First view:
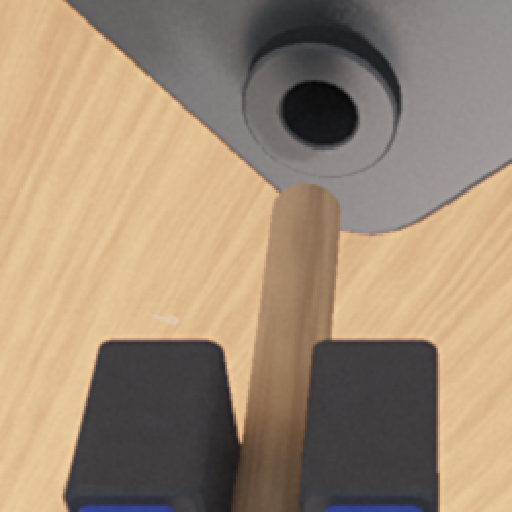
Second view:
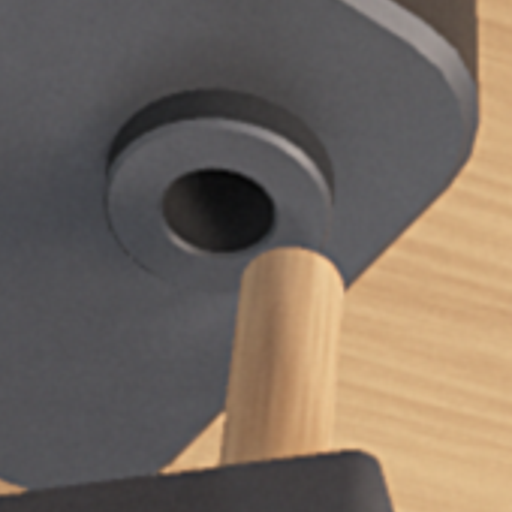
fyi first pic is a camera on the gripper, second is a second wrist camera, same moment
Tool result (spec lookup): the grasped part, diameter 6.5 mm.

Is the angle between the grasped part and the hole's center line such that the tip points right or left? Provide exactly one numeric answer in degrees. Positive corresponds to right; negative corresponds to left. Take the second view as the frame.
+2
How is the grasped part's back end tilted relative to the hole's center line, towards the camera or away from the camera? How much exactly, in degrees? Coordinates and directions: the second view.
towards, 6°
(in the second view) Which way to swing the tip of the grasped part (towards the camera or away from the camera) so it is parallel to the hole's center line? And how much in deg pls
towards, 6°
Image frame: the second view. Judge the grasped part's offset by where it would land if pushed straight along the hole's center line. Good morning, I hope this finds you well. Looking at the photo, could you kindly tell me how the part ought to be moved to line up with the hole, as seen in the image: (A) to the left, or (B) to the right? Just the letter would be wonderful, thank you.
A
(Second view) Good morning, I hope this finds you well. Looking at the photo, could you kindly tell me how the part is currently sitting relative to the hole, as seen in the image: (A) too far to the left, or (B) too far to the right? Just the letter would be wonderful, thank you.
B
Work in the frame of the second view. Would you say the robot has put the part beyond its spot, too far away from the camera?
No
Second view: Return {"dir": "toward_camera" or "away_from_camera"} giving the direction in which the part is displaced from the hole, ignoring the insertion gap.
{"dir": "toward_camera"}
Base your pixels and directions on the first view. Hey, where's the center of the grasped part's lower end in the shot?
(307, 211)
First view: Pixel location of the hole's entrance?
(319, 115)
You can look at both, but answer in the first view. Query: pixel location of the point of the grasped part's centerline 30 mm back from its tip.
(281, 446)
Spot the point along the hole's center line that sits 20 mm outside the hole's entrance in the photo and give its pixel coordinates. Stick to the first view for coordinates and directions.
(281, 249)
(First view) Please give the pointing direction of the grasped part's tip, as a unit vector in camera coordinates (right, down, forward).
[0.00, -0.74, 0.68]
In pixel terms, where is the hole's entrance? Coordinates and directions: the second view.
(218, 214)
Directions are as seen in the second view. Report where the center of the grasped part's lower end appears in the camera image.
(292, 289)
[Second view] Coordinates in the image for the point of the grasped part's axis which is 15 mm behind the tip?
(276, 447)
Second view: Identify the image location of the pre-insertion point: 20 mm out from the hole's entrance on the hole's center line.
(198, 437)
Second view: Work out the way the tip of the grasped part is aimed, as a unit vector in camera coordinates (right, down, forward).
[0.00, -0.74, 0.68]
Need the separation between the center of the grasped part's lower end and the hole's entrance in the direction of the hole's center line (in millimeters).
8.0 mm
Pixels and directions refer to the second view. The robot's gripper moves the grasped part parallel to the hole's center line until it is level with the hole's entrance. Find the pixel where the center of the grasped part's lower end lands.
(296, 205)
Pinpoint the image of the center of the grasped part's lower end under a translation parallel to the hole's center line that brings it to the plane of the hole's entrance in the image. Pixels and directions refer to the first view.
(320, 160)
